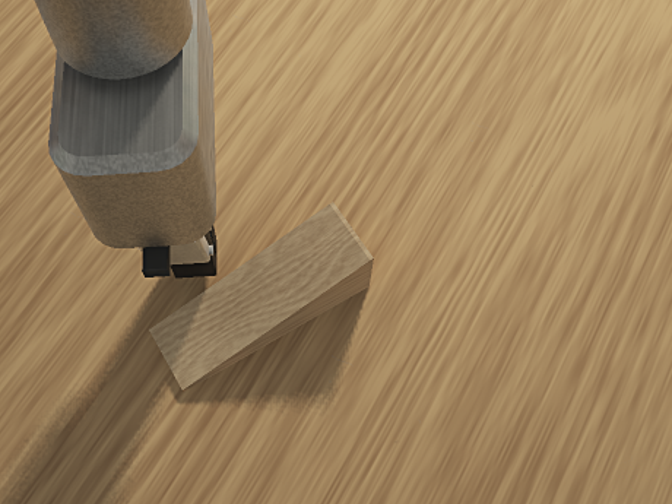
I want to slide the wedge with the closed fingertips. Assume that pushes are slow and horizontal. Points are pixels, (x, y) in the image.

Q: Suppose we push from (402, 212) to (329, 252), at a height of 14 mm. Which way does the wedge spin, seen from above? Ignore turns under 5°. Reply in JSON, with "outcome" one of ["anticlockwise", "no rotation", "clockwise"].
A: {"outcome": "no rotation"}
